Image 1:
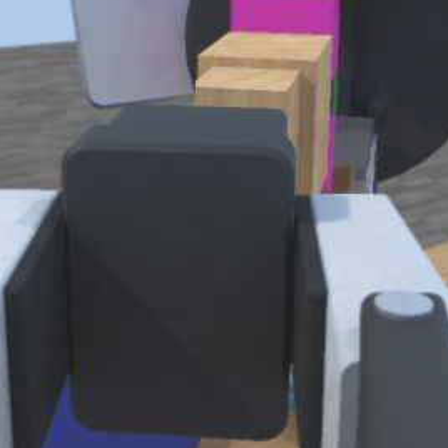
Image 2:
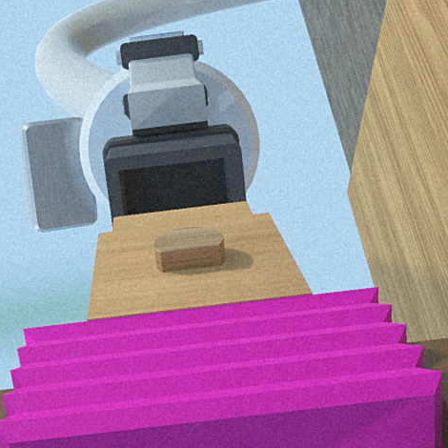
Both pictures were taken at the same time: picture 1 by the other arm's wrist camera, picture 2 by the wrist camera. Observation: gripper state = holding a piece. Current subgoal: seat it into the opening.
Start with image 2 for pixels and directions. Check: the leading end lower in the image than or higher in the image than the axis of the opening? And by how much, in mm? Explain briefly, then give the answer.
Leading end at (184, 244), opening at (177, 196)
Gap along the axis ≈ 28.3 mm
Pushed straight in, it lands at (178, 207)
Its miss has a component of 11.0 px down in the image
Scale that way ≈ 4.19 px/mm
Offset = 11.0 / 4.19 = 2.6 mm
Final answer: 2.6 mm lower
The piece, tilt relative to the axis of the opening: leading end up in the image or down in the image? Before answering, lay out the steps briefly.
Leading end at (184, 244)
50 mm back along its center line: (212, 406)
If it were straight, that would be at (204, 369)
The difference has a component of 37.6 px down in the image
At about 7.67 px/mm, that's 37.6 / 7.67 = 4.9 mm
Its rear end leans asin(4.9 / 50) = 6° that way, so its leading end points up in the image
Final answer: up
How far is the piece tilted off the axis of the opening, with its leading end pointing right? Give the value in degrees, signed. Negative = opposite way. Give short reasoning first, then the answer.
Leading end at (184, 244)
50 mm back along its center line: (212, 406)
If it were straight, that would be at (204, 369)
The difference has a component of 9.2 px right
At about 8.31 px/mm, that's 9.2 / 8.31 = 1.1 mm
Its rear end leans asin(1.1 / 50) = 1° that way, so its leading end points left
Final answer: -1
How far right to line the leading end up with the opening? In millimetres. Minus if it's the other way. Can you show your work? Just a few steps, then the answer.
Leading end at (184, 244), opening at (177, 196)
Gap along the axis ≈ 28.3 mm
Pushed straight in, it lands at (178, 207)
Its miss has a component of 1.2 px right
Scale that way ≈ 4.31 px/mm
Offset = 1.2 / 4.31 = 0.3 mm
Final answer: -0.3
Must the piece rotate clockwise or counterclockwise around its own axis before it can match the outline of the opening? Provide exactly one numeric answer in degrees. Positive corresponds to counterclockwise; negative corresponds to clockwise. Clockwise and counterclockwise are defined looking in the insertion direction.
0
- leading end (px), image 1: (239, 162)
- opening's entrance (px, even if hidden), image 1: (202, 223)
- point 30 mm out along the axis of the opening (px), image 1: (224, 159)
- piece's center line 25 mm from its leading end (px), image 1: (264, 125)
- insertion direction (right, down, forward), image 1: [-0.08, 0.27, -0.96]
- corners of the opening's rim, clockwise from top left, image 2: (118, 170), (228, 157), (235, 223), (126, 235)
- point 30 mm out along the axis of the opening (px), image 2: (183, 233)
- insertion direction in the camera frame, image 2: [0.01, -0.18, 0.98]
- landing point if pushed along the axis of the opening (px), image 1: (222, 223)
